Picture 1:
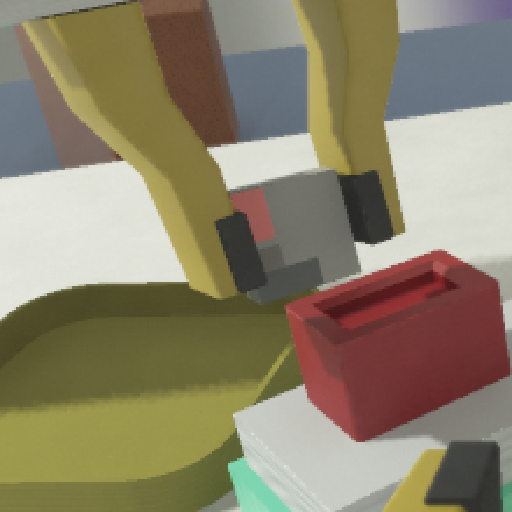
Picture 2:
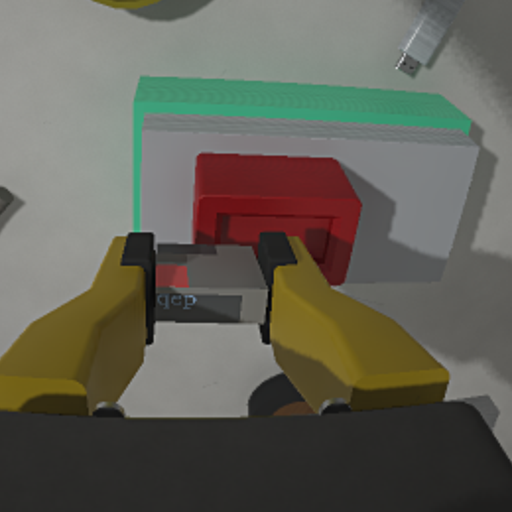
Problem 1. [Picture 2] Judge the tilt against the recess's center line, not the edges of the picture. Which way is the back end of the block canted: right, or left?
It's canted right.

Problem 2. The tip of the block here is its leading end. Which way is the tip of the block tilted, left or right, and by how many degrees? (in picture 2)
Left, 4 degrees

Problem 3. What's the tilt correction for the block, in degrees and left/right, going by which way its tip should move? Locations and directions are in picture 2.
4° right

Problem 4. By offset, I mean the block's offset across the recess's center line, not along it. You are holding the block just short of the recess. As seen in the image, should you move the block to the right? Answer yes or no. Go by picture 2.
Yes

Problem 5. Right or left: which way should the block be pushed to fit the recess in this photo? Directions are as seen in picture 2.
It should be pushed to the right.

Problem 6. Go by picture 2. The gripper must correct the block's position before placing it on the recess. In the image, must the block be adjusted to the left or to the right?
To the right

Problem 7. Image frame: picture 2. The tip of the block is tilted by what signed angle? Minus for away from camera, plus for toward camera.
-11°

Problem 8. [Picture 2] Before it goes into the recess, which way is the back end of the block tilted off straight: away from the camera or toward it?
The back end is tilted 11° toward the camera.

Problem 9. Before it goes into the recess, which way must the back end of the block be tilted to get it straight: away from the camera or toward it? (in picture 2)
The back end must be tilted 11° away from the camera.

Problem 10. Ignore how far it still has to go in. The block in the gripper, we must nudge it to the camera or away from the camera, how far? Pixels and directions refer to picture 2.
Away from the camera, 6 mm.

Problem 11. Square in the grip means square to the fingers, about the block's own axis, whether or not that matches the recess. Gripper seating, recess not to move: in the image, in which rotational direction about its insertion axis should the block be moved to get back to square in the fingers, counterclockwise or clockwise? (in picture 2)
Counterclockwise

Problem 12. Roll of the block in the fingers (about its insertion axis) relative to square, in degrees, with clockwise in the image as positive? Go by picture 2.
3°

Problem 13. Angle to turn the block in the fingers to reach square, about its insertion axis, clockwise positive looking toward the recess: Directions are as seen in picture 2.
-3°
